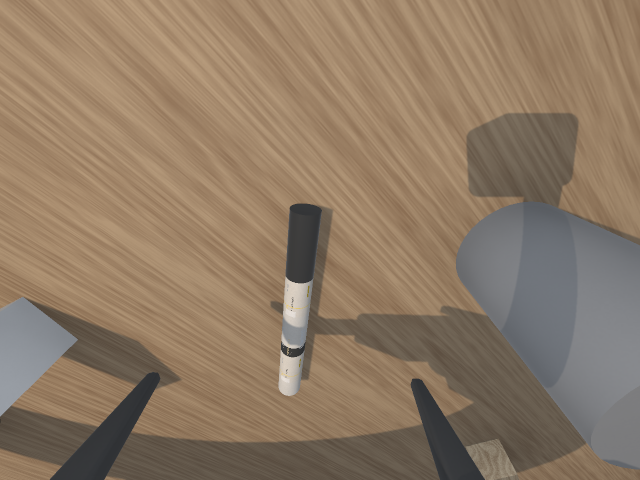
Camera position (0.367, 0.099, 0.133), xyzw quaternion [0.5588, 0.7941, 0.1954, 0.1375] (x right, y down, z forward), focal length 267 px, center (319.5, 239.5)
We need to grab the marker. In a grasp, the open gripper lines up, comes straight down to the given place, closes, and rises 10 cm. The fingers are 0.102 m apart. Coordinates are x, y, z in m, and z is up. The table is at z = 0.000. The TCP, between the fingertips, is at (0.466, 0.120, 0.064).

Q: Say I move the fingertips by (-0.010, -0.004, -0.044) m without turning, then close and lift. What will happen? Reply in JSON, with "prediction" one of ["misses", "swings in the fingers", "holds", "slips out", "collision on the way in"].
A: {"prediction": "misses"}

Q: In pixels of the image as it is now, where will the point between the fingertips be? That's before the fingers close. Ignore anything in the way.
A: (294, 289)

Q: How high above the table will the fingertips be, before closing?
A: 0.020 m

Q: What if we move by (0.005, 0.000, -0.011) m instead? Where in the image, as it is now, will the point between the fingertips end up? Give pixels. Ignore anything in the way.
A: (286, 362)

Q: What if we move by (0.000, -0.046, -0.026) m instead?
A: (196, 305)

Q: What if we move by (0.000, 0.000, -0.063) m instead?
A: (297, 283)

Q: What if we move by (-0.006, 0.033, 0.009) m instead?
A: (370, 410)
